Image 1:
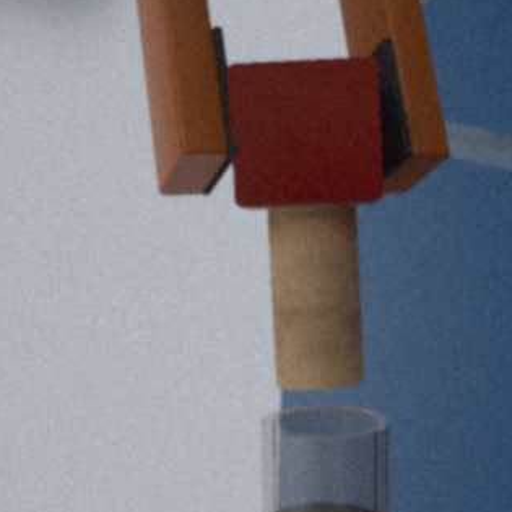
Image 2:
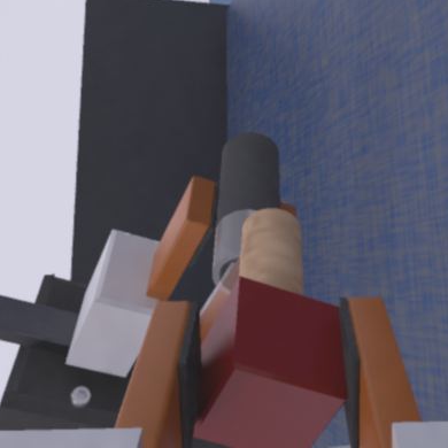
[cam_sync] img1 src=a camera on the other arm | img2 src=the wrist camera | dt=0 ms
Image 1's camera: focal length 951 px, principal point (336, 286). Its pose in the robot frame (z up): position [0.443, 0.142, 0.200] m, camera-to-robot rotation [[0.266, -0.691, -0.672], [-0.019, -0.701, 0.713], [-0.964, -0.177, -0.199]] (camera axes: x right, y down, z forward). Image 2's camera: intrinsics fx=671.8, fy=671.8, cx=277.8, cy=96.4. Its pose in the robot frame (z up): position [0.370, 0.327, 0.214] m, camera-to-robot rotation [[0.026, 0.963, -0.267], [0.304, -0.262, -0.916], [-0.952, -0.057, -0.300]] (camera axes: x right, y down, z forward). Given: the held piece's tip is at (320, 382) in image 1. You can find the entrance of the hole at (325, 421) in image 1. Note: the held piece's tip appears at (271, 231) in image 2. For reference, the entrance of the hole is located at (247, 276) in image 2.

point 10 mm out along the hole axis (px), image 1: (325, 324)
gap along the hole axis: 1 mm
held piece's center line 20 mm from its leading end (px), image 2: (269, 321)
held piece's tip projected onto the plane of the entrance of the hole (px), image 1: (320, 390)
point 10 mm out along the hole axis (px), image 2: (245, 321)
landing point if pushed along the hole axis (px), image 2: (271, 227)

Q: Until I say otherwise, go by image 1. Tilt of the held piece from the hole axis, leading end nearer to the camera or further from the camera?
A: nearer

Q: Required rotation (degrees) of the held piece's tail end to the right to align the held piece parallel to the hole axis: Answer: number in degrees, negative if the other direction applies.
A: +3

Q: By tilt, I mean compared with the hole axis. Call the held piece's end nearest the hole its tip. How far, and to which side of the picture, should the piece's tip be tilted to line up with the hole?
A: 3° to the left
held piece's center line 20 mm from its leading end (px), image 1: (311, 210)

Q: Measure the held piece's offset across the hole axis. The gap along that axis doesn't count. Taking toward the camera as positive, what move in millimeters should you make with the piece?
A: 14 mm

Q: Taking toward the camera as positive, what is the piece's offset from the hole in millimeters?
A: -14 mm

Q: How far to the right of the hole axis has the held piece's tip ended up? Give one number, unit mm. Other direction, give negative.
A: -1

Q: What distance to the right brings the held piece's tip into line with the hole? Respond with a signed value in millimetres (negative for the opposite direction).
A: +1
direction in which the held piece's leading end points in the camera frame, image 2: [0.01, -0.51, 0.86]
